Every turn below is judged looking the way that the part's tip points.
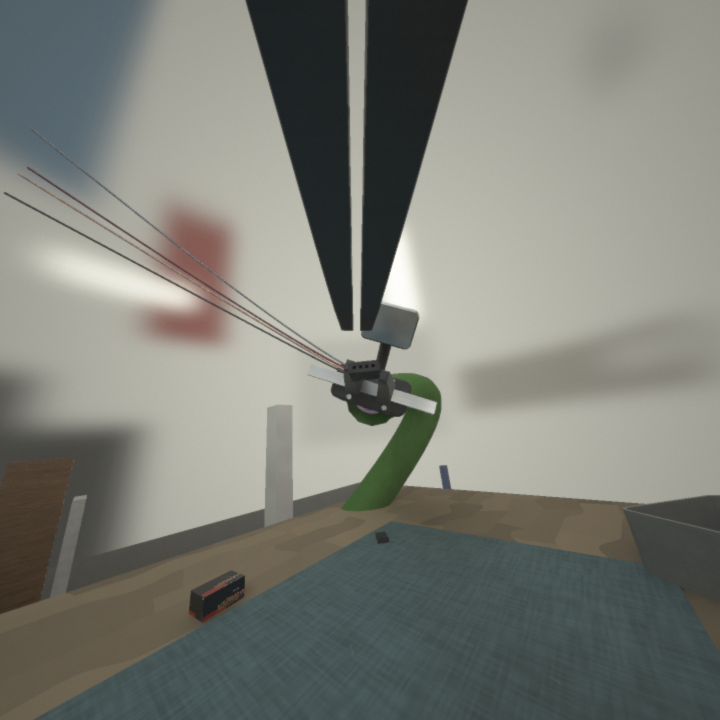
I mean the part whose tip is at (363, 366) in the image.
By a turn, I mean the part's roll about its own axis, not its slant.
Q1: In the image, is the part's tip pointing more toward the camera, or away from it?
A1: toward
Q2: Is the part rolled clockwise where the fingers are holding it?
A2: yes
